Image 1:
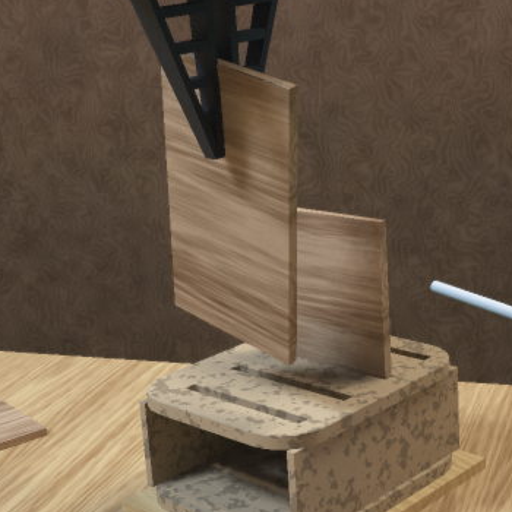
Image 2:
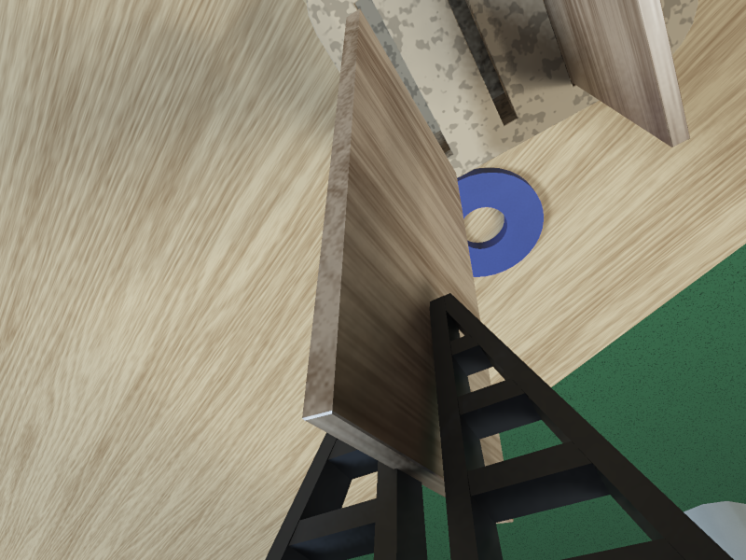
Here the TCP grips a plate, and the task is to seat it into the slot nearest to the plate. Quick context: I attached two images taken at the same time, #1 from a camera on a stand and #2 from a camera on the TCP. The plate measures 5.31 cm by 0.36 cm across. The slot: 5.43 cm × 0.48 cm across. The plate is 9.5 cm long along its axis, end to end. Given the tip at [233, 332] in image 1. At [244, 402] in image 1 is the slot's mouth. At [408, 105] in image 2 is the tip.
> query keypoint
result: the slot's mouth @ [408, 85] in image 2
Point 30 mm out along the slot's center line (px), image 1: [237, 319]
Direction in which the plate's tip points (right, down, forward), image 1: [0.00, 0.86, 0.51]
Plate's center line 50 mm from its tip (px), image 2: [418, 243]
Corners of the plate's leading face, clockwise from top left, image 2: [346, 17], [359, 8], [456, 172], [445, 177]
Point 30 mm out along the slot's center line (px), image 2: [416, 113]
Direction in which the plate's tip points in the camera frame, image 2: [0.01, -0.78, 0.63]
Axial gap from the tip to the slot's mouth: 25.4 mm
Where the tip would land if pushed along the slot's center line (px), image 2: [403, 83]
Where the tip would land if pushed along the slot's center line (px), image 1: [239, 402]
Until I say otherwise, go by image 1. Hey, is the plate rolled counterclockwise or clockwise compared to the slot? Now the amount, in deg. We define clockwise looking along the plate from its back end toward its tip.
0.0°
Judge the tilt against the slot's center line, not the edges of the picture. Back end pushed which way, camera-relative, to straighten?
Away from the camera.
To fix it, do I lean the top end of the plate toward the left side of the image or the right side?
Left side
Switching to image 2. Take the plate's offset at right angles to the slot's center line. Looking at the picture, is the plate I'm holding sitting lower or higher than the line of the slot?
higher
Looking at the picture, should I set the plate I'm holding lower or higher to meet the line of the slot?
lower
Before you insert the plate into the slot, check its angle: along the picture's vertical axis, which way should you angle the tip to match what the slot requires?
Down
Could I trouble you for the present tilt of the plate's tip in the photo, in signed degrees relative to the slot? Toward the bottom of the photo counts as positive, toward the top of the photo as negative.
-15.5°
